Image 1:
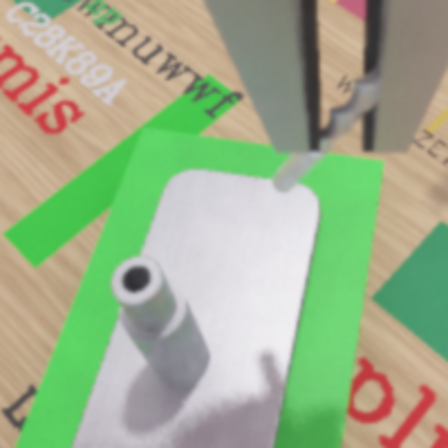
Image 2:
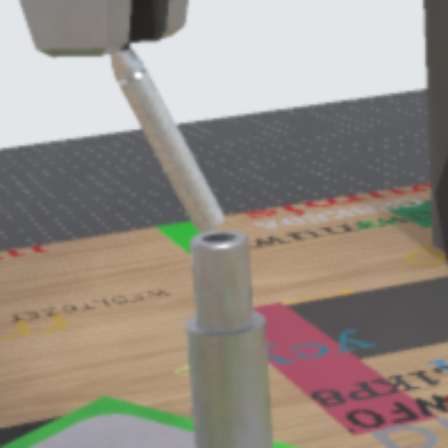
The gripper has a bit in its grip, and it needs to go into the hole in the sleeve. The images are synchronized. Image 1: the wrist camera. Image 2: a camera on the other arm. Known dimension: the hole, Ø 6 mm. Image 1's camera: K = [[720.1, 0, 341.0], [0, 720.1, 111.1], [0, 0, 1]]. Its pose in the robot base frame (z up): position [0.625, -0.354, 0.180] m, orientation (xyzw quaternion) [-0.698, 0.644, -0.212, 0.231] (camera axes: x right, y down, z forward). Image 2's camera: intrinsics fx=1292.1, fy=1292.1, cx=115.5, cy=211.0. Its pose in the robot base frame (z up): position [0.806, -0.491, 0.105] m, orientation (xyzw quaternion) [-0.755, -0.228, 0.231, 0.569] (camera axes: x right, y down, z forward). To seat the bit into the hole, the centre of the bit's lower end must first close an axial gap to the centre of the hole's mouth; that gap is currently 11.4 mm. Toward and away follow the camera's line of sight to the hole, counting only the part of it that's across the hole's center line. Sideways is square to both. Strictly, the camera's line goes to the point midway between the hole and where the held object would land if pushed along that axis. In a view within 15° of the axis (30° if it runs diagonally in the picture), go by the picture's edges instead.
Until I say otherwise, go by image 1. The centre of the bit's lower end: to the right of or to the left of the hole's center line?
Right
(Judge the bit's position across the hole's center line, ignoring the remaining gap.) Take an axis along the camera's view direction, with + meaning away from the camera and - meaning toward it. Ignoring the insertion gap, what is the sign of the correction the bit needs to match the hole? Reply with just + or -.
-
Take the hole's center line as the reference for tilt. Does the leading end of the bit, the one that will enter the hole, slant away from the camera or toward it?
away
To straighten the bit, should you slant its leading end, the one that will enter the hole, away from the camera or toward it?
toward
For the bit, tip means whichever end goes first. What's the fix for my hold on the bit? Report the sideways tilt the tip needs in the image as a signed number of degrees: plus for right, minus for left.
10.7°
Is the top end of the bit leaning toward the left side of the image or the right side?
Right side
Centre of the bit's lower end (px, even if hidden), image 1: (282, 182)
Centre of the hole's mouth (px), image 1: (136, 278)
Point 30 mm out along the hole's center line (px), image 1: (95, 206)
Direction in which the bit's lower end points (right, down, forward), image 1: [-0.30, 0.34, 0.89]
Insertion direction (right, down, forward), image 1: [0.00, 0.60, 0.80]
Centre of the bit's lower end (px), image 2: (211, 225)
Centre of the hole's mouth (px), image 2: (219, 237)
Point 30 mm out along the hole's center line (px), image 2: (206, 70)
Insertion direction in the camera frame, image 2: [0.09, 0.97, 0.24]
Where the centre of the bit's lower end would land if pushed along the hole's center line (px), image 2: (217, 297)
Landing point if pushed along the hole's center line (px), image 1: (286, 209)
